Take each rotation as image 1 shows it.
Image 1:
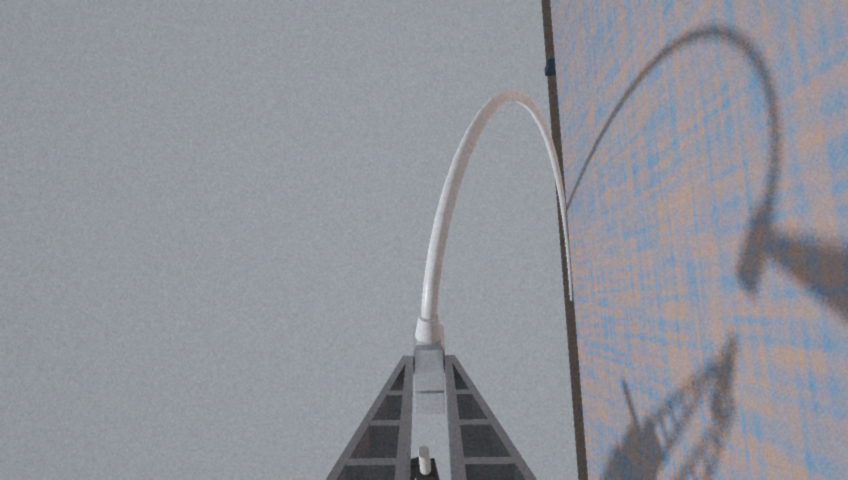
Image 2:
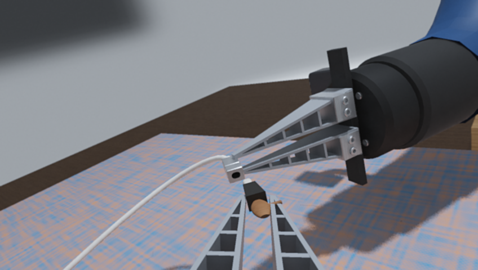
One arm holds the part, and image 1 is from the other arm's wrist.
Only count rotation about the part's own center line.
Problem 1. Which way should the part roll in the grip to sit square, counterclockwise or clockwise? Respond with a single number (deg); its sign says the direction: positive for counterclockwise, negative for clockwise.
11

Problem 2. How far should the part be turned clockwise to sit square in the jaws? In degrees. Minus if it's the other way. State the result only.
-11
